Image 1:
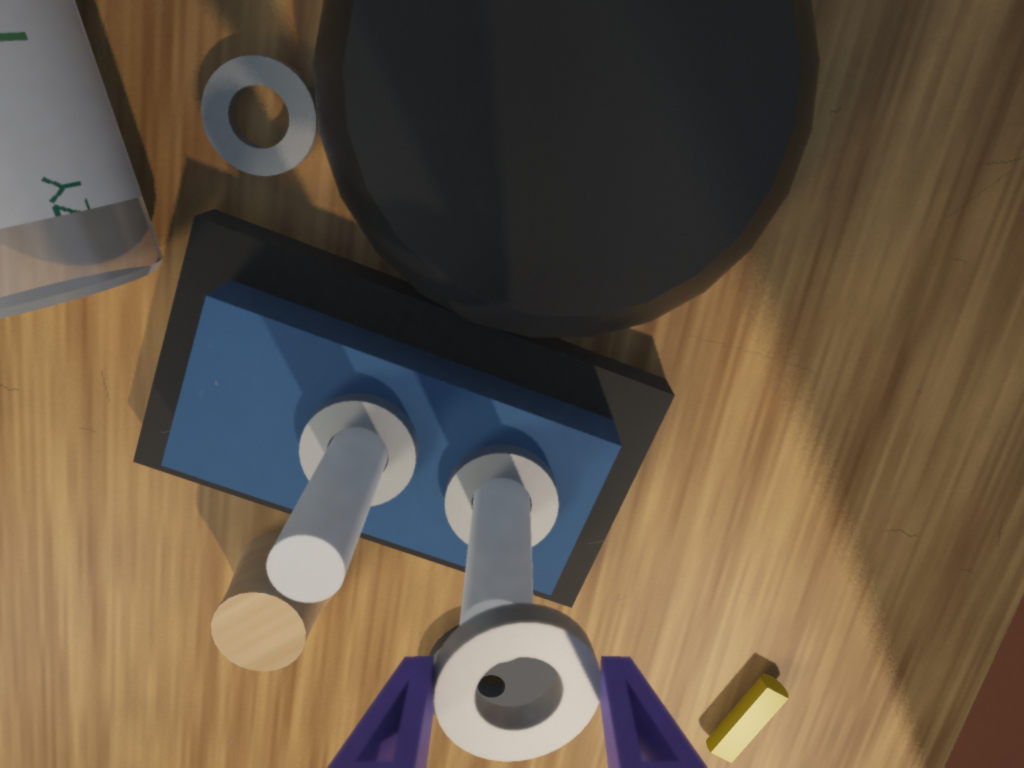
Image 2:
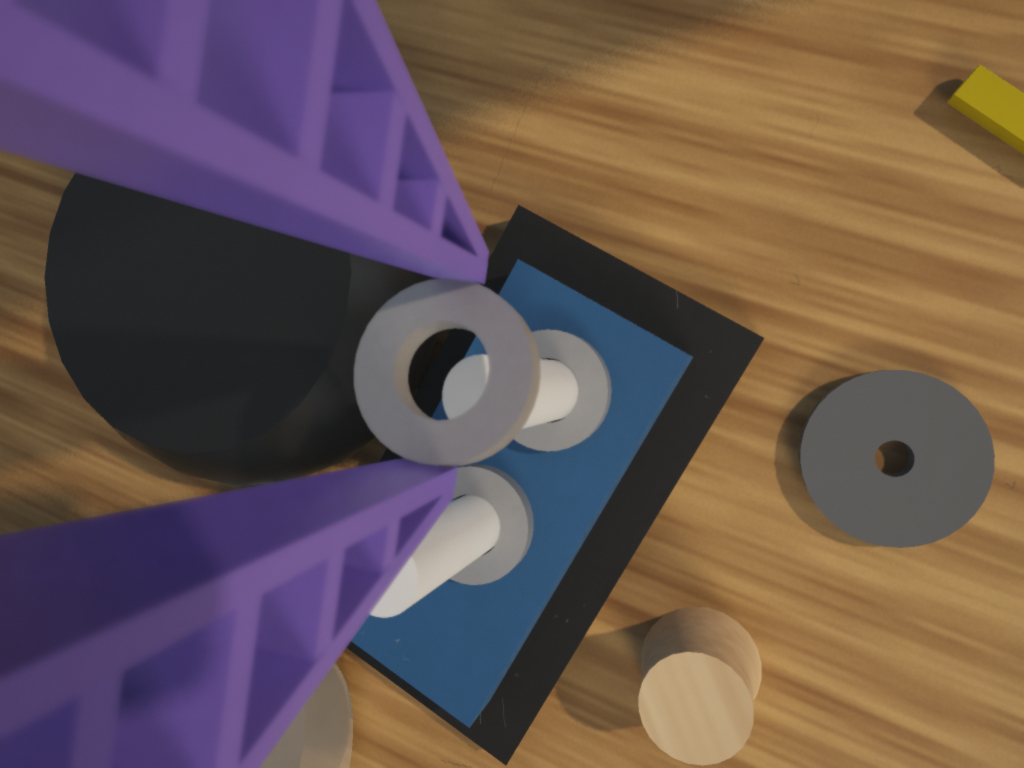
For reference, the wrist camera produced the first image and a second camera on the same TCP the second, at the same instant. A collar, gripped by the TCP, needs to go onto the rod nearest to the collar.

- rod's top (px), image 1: [496, 631]

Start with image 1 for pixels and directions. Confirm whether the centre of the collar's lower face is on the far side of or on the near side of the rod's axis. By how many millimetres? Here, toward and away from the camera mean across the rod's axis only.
near side, 1.2 mm

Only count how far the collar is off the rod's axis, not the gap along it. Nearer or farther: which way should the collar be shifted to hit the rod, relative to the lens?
Farther
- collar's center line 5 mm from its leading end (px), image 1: [518, 693]
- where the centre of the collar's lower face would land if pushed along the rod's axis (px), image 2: [477, 375]

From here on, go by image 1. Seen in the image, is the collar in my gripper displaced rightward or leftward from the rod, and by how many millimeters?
Rightward, 3.2 mm

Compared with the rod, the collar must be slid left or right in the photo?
Left
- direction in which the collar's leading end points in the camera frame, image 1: [-0.14, -0.33, 0.94]
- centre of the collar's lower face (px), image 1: [514, 671]
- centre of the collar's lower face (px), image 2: [452, 375]

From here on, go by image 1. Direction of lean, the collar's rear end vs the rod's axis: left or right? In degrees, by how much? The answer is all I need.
right, 8°

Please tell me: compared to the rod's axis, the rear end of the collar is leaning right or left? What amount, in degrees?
right, 8°
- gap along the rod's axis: 11.6 mm
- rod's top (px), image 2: [481, 396]
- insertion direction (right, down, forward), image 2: [0.27, -0.01, 0.96]
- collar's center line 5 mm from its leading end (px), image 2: [441, 370]
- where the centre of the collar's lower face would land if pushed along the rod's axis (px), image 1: [514, 626]

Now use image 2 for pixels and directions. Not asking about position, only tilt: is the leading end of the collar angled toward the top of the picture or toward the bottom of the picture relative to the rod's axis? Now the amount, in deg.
down, 8°

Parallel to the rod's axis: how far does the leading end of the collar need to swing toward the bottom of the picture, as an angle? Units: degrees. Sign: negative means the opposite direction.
-8
